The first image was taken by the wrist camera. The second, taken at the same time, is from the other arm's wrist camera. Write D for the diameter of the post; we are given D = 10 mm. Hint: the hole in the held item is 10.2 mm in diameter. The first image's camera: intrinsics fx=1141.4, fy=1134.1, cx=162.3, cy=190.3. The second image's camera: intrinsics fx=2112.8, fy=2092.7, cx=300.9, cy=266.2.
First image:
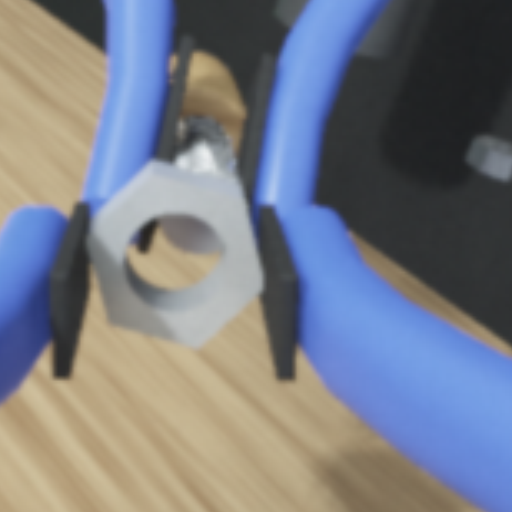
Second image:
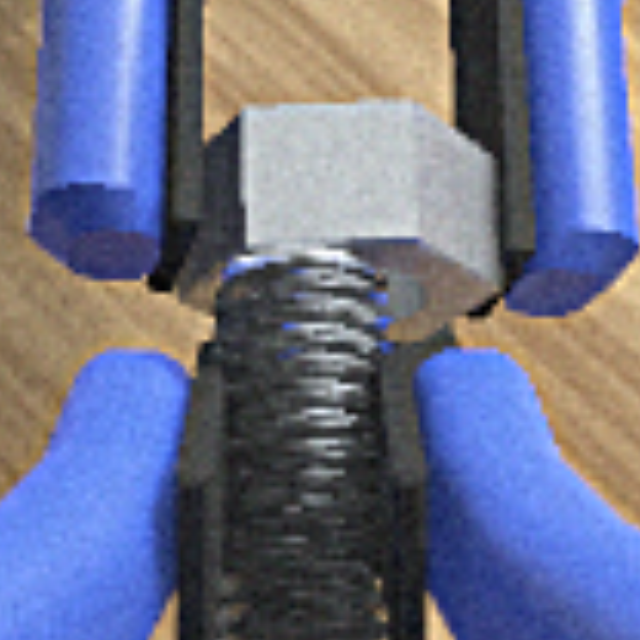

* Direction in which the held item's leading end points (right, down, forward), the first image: [-0.01, -0.19, 0.98]
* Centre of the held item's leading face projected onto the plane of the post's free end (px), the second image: [338, 305]

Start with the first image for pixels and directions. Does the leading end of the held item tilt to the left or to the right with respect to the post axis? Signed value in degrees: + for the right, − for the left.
-1
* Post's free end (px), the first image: [201, 213]
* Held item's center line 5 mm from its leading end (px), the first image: [175, 254]

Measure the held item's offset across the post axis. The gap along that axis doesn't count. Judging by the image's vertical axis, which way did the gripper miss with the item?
Down

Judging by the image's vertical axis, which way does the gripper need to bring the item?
Up
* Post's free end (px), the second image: [300, 280]
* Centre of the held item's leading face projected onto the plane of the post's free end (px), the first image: [174, 241]
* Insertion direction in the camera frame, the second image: [0.00, 0.91, -0.41]
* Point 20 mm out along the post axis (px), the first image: [206, 266]
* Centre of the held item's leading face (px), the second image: [338, 298]
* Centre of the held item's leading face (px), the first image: [174, 242]

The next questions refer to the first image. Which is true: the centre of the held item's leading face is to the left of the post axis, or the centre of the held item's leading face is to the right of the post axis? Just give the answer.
Left

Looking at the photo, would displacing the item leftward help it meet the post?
No
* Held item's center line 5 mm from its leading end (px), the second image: [336, 218]
